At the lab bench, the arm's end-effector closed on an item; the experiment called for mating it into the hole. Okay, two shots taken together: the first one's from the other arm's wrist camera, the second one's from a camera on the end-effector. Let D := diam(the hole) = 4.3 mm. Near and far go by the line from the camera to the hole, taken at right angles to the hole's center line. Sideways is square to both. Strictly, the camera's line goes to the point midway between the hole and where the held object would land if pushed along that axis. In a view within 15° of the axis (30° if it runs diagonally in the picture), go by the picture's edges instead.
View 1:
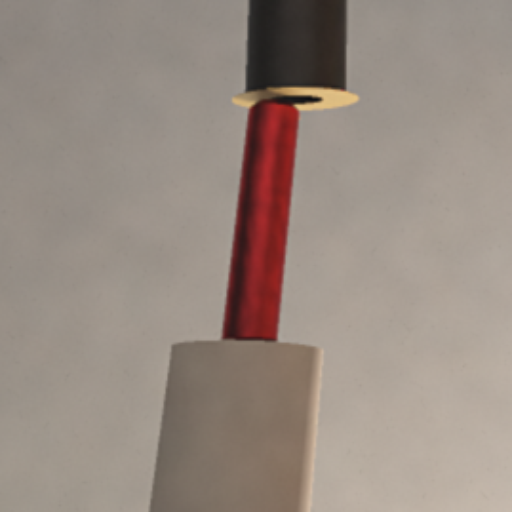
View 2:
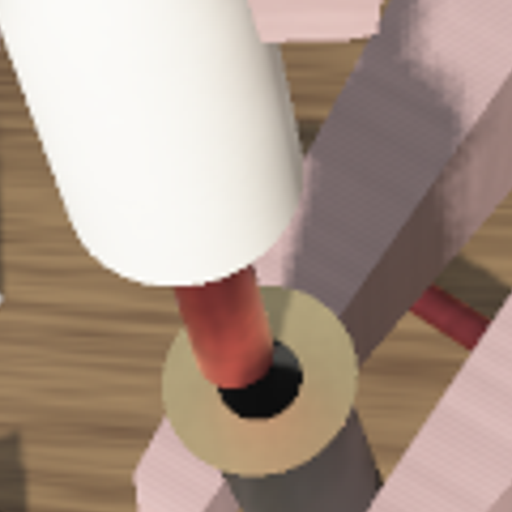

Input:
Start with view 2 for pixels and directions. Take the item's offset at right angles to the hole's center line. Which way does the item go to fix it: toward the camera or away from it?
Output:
Toward the camera, 1.5 mm.
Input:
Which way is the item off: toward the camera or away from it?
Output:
Away from the camera, 1.5 mm.
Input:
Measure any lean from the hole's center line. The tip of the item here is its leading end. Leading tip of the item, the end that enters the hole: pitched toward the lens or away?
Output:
Toward the lens
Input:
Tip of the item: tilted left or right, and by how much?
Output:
Left by 4°
